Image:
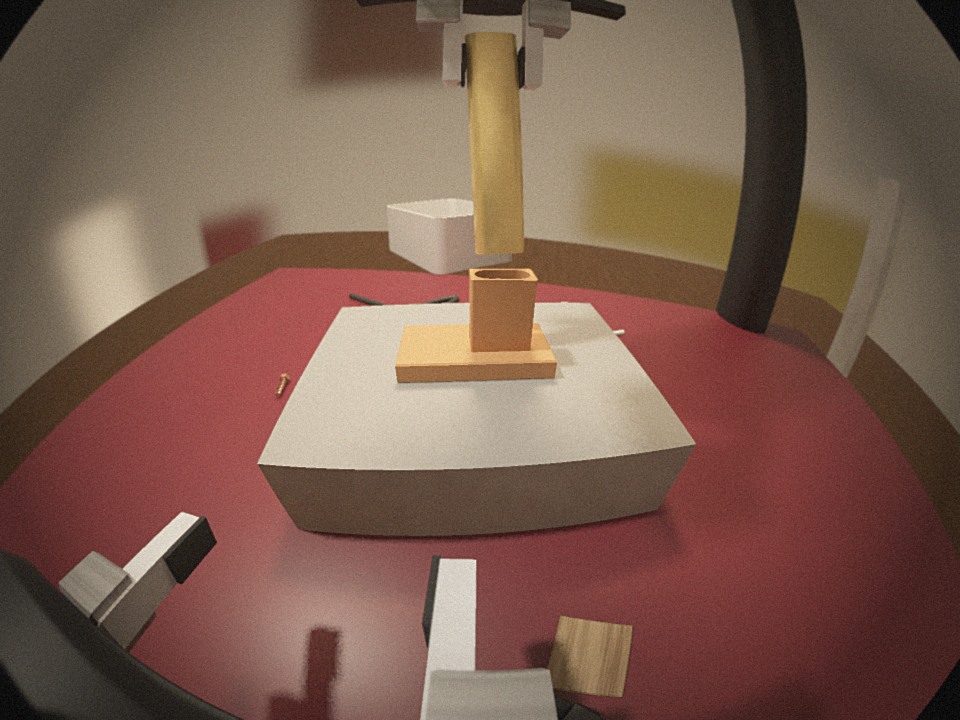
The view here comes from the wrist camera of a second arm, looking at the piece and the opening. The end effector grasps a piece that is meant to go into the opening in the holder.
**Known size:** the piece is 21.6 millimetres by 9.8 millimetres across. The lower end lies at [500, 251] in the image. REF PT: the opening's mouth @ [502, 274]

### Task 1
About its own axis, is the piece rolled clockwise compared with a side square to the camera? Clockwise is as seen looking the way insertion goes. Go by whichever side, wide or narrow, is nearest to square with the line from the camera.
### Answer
No
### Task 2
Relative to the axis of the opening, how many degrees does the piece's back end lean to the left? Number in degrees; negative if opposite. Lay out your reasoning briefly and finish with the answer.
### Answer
Lower end at [500, 251]
50 mm back along its center line: [495, 139]
If it were straight, that would be at [504, 138]
The difference has a component of 8.3 px to the left
At about 2.43 px/mm, that's 8.3 / 2.43 = 3.4 mm
Its back end leans asin(3.4 / 50) = 4° that way, so its lower end points to the right
So: 4
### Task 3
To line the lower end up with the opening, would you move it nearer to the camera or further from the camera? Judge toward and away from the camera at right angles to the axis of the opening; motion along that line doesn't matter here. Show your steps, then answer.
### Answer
Lower end at [500, 251], opening at [502, 274]
Gap along the axis ≈ 5.8 mm
Pushed straight in, it lands at [499, 264]
Its miss has a component of 9.9 px further from the camera
Scale that way ≈ 0.7 px/mm
Offset = 9.9 / 0.7 = 14.1 mm
So: Nearer
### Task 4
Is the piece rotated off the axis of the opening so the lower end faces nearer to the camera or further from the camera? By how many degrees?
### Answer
Nearer, 4°
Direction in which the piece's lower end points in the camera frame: [0.05, 0.88, 0.48]
